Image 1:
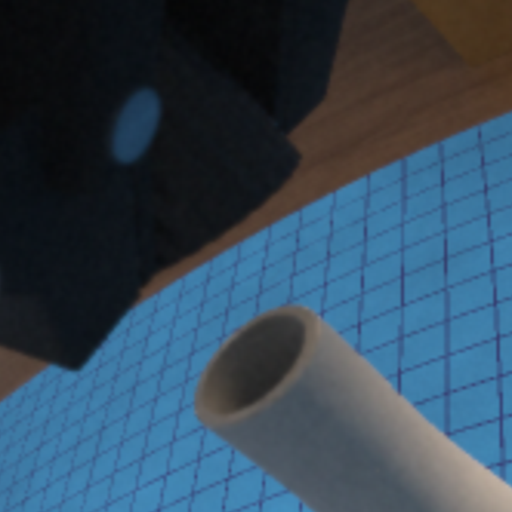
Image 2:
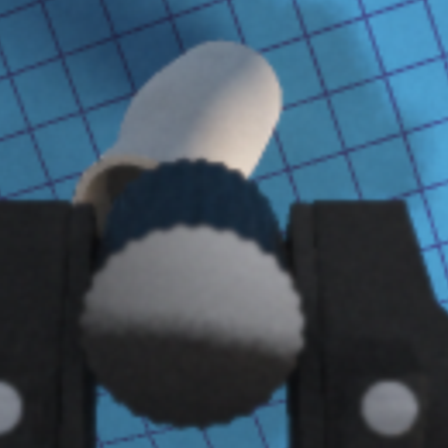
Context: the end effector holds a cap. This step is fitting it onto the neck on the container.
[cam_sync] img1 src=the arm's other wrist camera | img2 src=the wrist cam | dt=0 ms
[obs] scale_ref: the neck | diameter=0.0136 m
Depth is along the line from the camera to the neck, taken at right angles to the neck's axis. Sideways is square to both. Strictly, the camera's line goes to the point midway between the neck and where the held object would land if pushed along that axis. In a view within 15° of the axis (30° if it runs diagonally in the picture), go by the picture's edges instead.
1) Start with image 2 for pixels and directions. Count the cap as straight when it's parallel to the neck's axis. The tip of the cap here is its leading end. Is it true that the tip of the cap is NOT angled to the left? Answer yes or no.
no
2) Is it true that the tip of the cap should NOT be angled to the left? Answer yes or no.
yes
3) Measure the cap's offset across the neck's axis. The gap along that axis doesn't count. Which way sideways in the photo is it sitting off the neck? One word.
right
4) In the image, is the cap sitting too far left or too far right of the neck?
Right
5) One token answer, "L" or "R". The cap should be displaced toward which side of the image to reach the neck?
L
